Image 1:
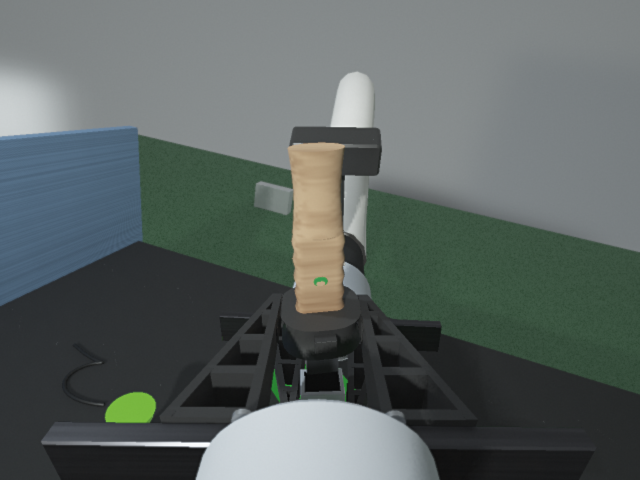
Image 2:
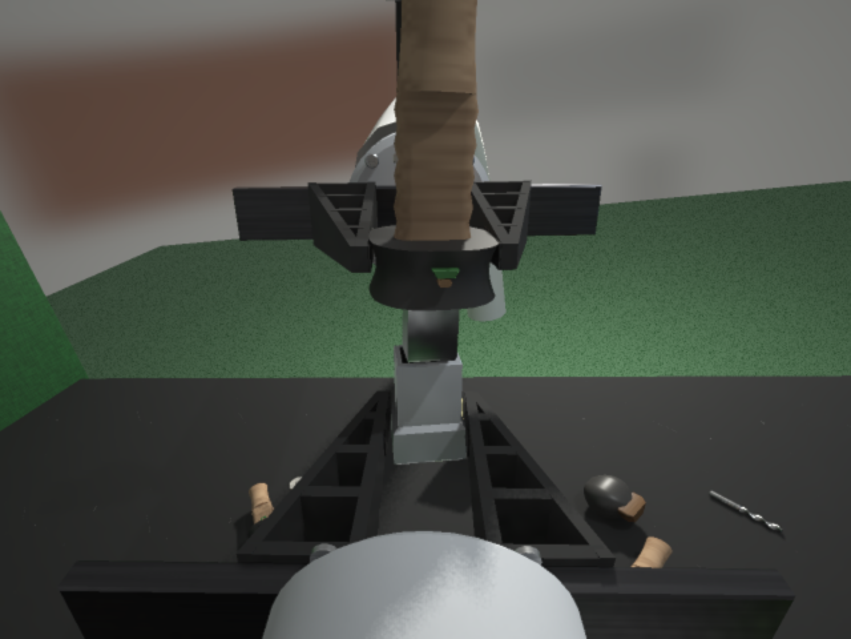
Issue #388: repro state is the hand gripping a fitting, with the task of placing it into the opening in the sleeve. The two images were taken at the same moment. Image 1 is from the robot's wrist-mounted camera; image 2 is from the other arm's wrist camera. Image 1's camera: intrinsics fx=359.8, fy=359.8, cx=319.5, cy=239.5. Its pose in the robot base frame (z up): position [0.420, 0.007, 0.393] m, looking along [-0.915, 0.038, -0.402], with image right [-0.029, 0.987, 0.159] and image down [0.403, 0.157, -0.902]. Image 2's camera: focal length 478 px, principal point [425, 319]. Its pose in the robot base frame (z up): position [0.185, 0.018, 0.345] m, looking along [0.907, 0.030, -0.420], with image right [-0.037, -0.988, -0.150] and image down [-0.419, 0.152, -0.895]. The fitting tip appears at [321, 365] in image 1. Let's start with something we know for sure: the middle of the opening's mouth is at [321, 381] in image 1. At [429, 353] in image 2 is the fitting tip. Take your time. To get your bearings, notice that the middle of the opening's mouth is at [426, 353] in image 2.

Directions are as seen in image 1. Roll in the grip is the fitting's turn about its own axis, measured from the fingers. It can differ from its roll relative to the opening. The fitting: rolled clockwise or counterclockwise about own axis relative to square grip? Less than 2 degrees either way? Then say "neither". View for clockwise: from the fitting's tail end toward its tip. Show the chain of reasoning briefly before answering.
Across its tip, its midline runs from [306, 366] to [335, 363]
Square in the fingers, that would run from [306, 365] to [335, 365]
So it's rolled about 7° counterclockwise
So: counterclockwise
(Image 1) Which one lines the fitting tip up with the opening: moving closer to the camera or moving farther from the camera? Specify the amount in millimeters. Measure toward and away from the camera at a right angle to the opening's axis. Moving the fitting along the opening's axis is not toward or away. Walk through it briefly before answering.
Image 1: tip at [321, 365], opening at [321, 381]
Image 2: tip at [429, 353], opening at [426, 353]
Let g be the gap along the axis, d the offset away from image 1's camera, and s the offset to the right in image 1
s ≈ -0.4 mm
In image 1 it looks 6.4 mm out along the axis: 0.67 g + 0.74 d = 6.4
In image 2 it looks 0.0 mm out along the axis: 0.9 g - 0.44 d - 0.02 s = 0.0
Solving: g = 2.9 mm, d = 6.0 mm
So: 6.0 mm closer
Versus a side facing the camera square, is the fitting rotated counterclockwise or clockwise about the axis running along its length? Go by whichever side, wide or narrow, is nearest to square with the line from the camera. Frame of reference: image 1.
counterclockwise
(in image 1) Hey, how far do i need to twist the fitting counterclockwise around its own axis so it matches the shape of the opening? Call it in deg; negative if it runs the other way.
-4
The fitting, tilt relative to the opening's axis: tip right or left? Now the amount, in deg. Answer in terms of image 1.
2 degrees right
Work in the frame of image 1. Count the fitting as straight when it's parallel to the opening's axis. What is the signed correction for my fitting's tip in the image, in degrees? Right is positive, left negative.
-2°
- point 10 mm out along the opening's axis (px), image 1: [322, 363]
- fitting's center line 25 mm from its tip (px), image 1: [320, 319]
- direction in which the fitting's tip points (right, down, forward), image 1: [0.02, 0.89, 0.45]
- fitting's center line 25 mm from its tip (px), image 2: [431, 264]
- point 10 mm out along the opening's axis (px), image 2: [426, 321]
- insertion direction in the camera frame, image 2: [0.00, 0.93, 0.37]
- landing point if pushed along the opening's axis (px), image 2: [429, 363]
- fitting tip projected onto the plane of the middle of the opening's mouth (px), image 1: [321, 370]
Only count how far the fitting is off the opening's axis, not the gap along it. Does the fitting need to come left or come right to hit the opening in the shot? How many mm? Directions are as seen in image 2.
Left, 0.7 mm
